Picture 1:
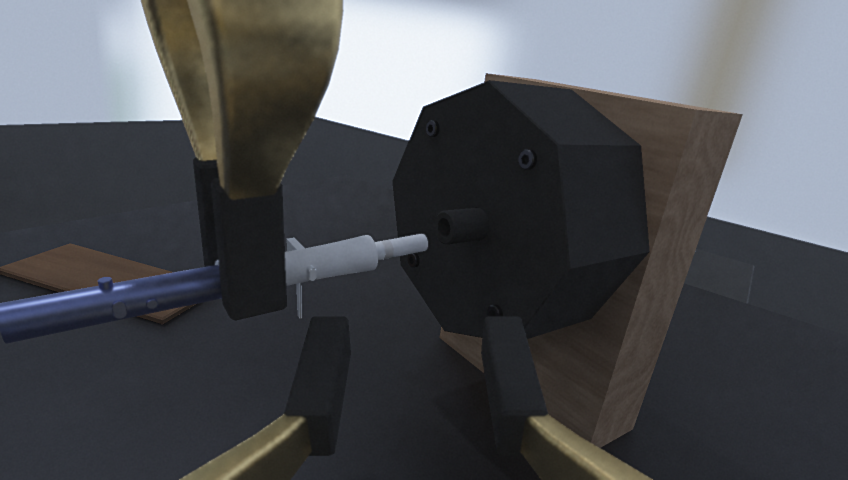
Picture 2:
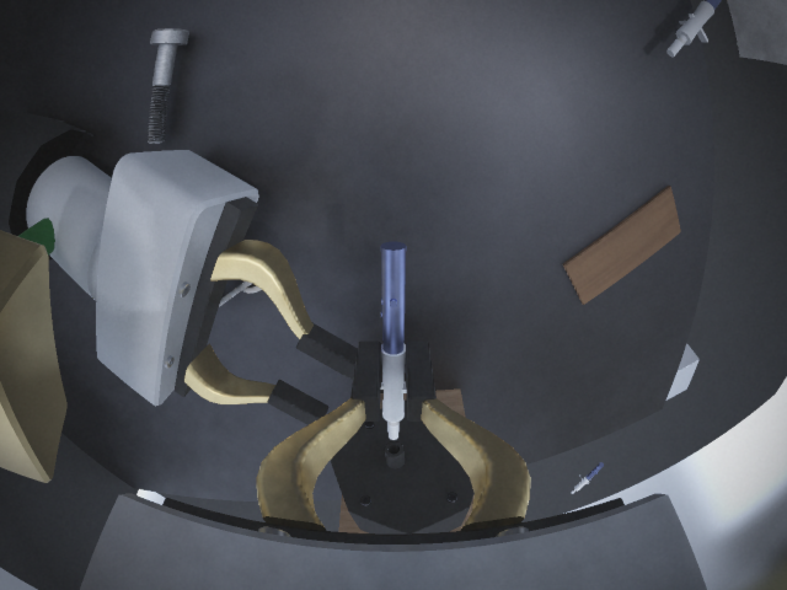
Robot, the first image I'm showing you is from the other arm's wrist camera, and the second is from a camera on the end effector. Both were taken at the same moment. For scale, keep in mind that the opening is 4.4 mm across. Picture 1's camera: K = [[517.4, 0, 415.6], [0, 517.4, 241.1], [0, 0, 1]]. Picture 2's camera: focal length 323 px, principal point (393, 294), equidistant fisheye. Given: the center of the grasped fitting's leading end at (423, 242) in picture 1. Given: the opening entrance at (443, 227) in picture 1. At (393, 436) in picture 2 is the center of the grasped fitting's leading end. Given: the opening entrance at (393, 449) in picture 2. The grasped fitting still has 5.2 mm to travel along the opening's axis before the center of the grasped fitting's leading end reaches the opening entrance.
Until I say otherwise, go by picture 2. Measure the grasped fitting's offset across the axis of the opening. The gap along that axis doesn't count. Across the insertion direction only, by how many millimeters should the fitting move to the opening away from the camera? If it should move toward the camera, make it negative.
-2.9 mm
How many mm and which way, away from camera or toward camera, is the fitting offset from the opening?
2.9 mm away from the camera.
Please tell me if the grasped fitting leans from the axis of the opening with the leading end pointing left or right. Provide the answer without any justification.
left
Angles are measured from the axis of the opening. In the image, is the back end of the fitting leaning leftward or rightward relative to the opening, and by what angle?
Rightward, 4.1°
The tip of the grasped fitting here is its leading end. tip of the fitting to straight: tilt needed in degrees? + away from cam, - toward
+4.6°
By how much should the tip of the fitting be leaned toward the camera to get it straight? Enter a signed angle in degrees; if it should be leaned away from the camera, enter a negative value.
-4.6°
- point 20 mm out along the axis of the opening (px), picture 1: (367, 236)
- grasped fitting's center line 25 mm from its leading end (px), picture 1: (317, 262)
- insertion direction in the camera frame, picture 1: [0.80, -0.10, 0.59]
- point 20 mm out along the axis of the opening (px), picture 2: (390, 421)
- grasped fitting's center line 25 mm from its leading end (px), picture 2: (393, 391)
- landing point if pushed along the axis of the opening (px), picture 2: (394, 442)
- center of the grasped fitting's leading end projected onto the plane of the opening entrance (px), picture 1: (441, 239)
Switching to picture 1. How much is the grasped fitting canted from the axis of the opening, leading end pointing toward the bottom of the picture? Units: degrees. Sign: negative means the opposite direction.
-3.1
